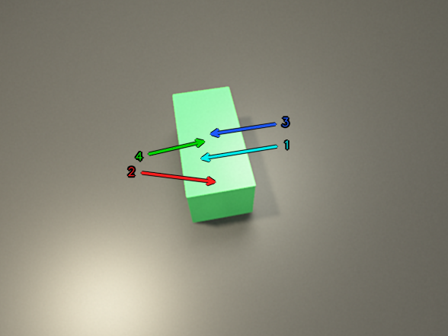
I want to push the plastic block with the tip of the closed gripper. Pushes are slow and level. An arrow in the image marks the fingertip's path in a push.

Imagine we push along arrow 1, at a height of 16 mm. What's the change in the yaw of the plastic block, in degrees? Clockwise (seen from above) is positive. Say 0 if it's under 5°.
0
